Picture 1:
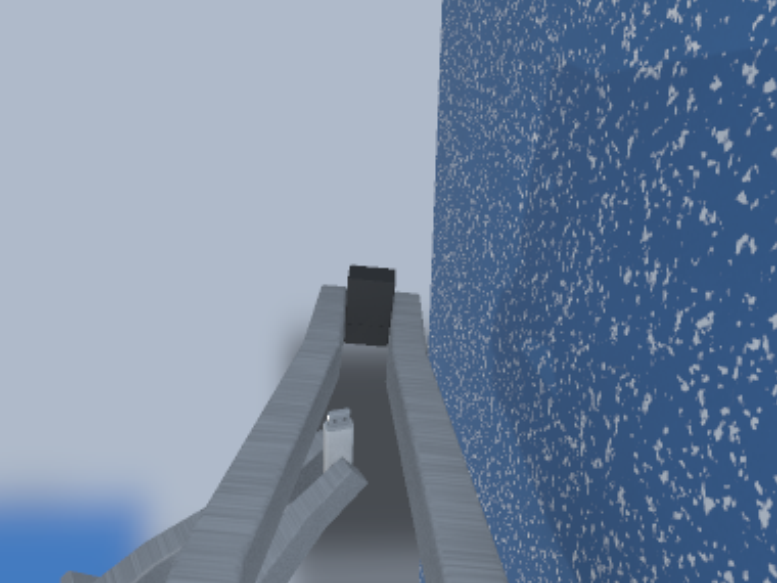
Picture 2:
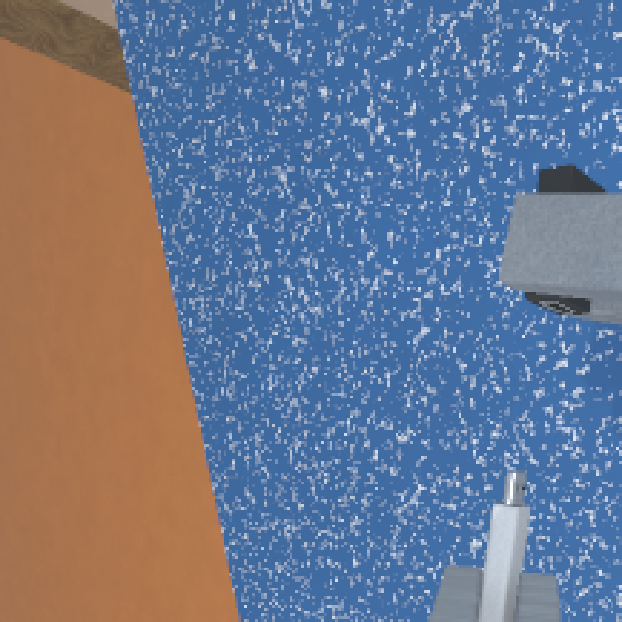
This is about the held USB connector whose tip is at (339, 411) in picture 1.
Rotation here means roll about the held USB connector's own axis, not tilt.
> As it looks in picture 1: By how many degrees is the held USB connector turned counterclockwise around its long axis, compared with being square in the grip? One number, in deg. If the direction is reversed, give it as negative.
-17

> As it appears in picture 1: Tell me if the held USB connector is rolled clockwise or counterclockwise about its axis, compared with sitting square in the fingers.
clockwise

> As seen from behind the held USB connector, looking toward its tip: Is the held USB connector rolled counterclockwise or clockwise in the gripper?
counterclockwise
